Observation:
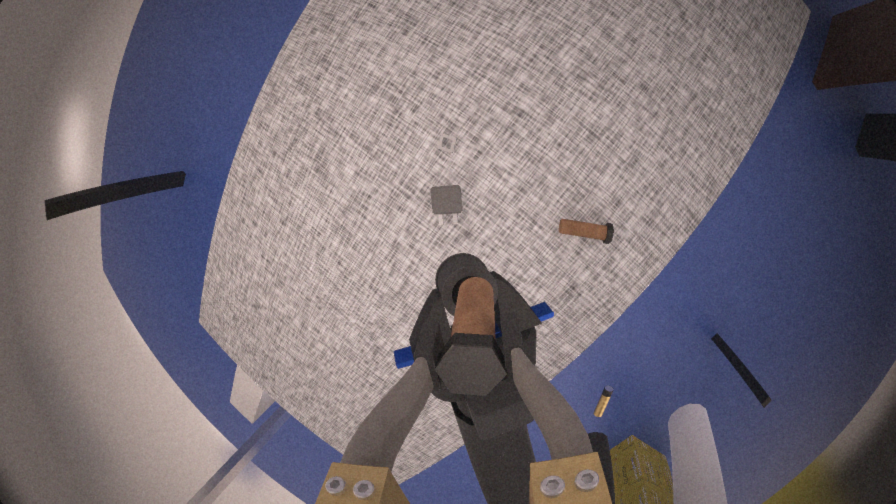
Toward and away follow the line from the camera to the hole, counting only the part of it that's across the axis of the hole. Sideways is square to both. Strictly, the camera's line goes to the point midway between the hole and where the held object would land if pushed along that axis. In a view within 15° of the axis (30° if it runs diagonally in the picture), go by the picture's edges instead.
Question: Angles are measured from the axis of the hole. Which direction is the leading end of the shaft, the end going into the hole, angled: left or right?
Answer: right

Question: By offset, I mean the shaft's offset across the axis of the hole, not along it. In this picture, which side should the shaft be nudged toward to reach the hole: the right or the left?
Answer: It should be nudged toward the left.

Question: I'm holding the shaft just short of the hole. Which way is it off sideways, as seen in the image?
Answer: Right.
